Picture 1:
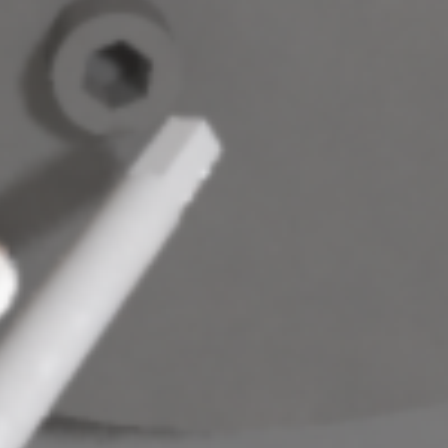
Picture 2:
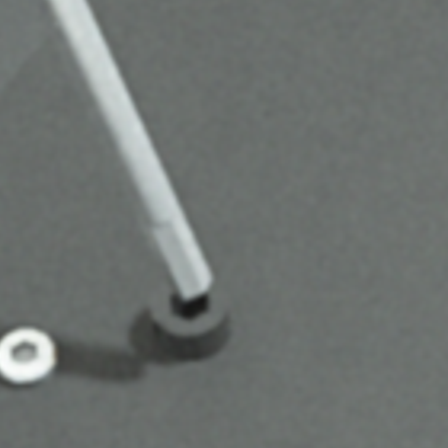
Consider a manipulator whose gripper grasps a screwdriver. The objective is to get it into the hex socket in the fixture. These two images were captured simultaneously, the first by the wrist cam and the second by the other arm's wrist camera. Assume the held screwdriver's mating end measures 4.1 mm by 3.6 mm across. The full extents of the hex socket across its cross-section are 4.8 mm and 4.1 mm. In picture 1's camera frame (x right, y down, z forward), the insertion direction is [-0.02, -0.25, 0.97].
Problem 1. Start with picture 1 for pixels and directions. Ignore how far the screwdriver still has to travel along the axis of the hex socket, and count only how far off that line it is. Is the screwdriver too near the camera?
No
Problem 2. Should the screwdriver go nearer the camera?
Yes
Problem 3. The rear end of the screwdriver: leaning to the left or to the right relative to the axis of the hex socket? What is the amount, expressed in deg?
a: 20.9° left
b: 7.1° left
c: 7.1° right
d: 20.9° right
a
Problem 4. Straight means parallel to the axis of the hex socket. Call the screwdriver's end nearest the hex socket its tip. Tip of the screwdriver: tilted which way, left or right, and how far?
20.9° to the right
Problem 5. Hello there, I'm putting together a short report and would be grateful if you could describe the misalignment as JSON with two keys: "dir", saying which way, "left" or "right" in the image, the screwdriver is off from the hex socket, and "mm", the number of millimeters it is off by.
{"dir": "right", "mm": 3}
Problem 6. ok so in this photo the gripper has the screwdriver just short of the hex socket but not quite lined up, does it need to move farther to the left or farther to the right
farther to the left
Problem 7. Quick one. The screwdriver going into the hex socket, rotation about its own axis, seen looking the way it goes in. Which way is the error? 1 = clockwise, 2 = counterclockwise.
1
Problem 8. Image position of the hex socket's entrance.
(117, 75)
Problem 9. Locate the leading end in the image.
(189, 145)
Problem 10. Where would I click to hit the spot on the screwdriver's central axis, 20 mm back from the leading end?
(96, 272)
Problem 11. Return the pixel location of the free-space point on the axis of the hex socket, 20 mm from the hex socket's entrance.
(154, 190)
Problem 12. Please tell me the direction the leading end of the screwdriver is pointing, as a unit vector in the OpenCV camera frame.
[0.35, -0.26, 0.90]
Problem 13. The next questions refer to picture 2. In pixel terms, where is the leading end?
(192, 286)
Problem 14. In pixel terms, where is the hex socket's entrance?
(189, 303)
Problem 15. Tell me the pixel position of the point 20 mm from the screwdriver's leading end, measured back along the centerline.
(120, 132)
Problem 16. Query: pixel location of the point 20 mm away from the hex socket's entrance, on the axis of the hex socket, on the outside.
(171, 186)
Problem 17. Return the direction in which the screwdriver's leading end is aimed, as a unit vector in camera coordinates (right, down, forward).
[0.22, 0.73, 0.65]
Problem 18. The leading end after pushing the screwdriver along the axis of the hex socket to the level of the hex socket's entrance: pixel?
(199, 332)
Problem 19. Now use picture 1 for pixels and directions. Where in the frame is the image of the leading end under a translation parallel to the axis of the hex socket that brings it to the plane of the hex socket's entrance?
(172, 99)
